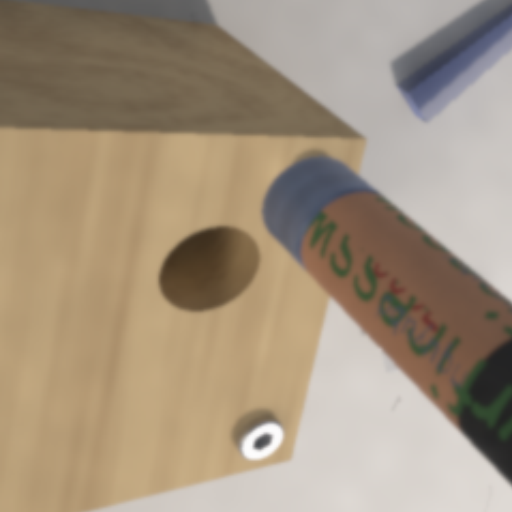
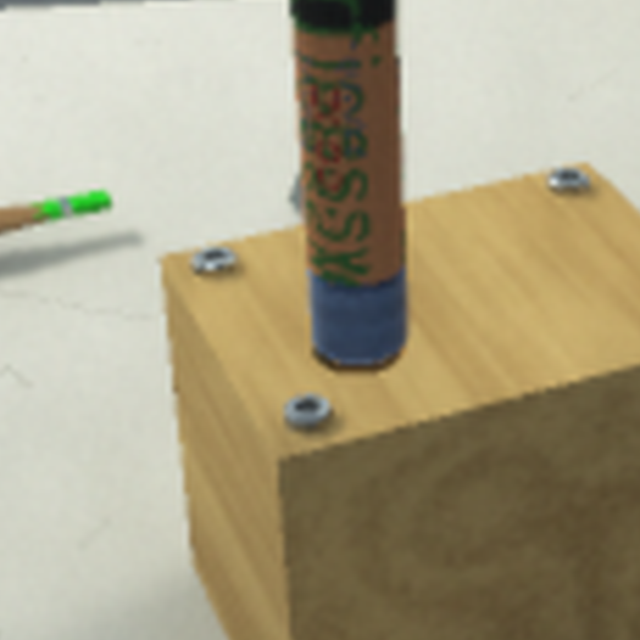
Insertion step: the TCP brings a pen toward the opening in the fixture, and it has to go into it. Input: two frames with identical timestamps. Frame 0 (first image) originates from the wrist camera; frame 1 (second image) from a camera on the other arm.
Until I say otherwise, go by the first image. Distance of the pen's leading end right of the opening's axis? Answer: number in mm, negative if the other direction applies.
12.1
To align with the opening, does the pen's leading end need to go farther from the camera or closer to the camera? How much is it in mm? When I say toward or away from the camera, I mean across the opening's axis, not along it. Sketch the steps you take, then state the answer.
The first image: leading end at (307, 197), opening at (211, 269)
The second image: leading end at (361, 343), opening at (359, 348)
Let g be the gap along the axis, d the offset away from the first image's camera, and s the offset to the right in the first image
s ≈ 12.1 mm
In the first image it looks -0.5 mm out along the axis: 0.58 g + 0.81 d - 0.07 s = -0.5
In the second image it looks 0.5 mm out along the axis: 0.84 g + 0.25 d - 0.49 s = 0.5
Solving: g = 9.6 mm, d = -6.4 mm
So: farther, 6.4 mm
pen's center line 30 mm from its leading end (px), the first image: (459, 338)
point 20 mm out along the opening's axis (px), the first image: (286, 360)
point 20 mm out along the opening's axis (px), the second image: (351, 194)
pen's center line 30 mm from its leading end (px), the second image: (347, 86)
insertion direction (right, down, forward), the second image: [0.01, 0.87, 0.49]
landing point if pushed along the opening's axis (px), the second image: (365, 417)
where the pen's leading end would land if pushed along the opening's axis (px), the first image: (270, 163)
